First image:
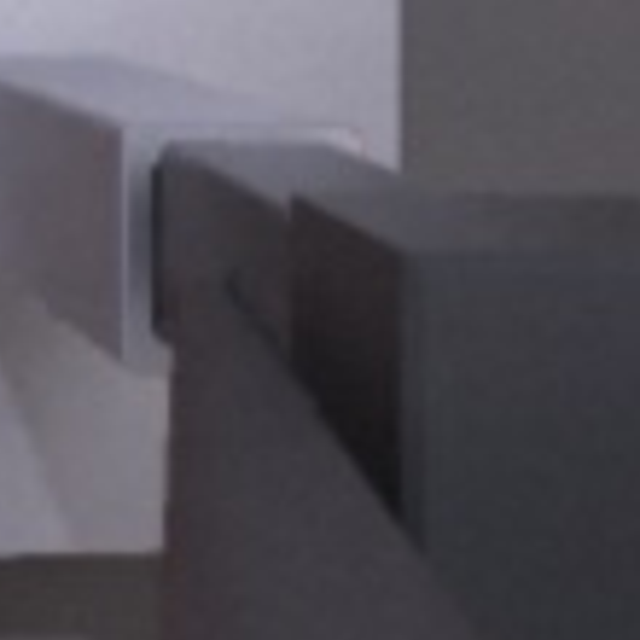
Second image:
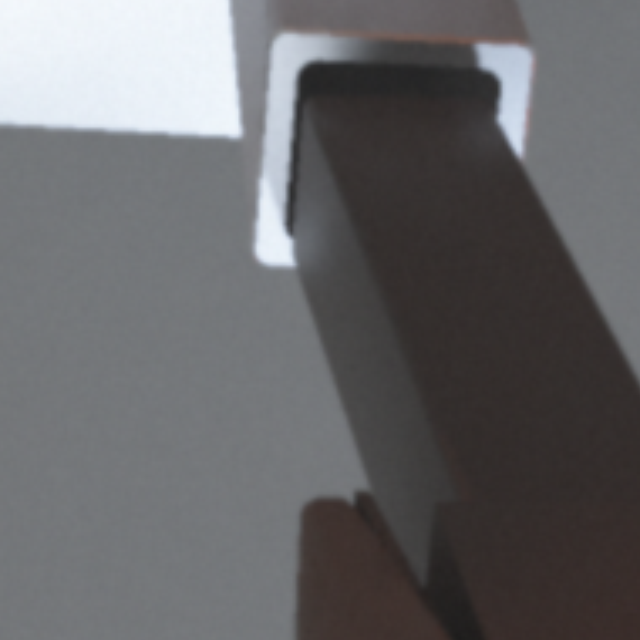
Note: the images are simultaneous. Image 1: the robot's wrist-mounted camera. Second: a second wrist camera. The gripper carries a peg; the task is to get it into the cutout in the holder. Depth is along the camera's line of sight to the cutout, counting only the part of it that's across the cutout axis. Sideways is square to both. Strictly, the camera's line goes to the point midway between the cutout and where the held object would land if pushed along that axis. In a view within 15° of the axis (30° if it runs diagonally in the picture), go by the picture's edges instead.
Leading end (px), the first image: (248, 230)
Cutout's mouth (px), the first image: (244, 249)
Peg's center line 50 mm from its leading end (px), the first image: (403, 329)
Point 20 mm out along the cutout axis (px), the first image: (322, 287)
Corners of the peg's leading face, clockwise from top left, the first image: (160, 140), (336, 142), (336, 320), (159, 319)
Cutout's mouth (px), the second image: (391, 157)
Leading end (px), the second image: (390, 181)
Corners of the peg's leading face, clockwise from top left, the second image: (304, 95), (492, 97), (473, 266), (290, 264)
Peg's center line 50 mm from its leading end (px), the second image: (540, 529)
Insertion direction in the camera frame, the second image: [0.08, -0.35, 0.93]
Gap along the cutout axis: 1.0 mm
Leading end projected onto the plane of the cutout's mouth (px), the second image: (389, 176)
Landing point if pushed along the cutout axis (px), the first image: (245, 228)

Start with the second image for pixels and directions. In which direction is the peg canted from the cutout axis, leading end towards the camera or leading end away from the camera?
Towards

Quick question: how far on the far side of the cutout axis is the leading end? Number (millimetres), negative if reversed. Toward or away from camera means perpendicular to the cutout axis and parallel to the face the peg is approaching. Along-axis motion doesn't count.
+1.7

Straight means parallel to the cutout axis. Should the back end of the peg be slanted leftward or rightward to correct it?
It should be slanted leftward.

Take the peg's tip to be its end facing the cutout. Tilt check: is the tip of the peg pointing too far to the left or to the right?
left
